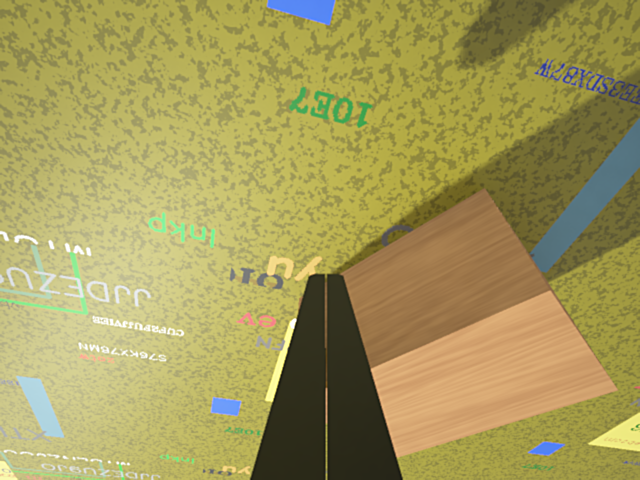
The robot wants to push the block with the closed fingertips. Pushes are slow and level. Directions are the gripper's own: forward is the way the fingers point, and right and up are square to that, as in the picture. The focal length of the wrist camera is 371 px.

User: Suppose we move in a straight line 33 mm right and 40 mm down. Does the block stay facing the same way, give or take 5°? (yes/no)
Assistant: yes
